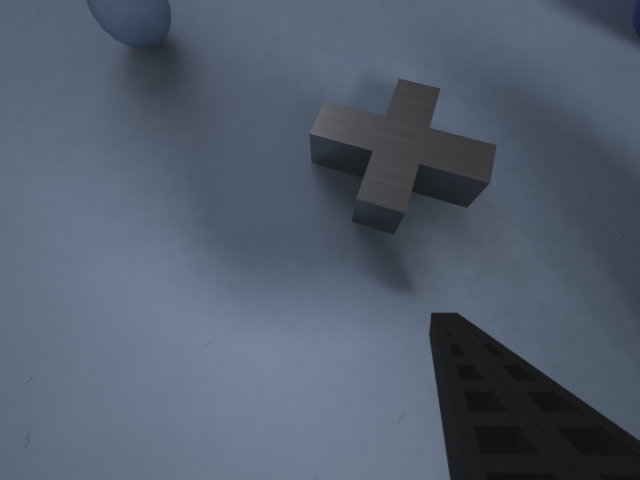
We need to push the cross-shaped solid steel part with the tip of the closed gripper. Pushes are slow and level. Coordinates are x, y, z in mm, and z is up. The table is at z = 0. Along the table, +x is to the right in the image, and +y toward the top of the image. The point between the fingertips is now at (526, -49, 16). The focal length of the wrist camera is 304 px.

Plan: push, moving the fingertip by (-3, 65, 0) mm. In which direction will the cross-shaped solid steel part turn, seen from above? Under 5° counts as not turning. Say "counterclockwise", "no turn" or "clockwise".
no turn

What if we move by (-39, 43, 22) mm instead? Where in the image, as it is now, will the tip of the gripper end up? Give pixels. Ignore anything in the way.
(332, 185)
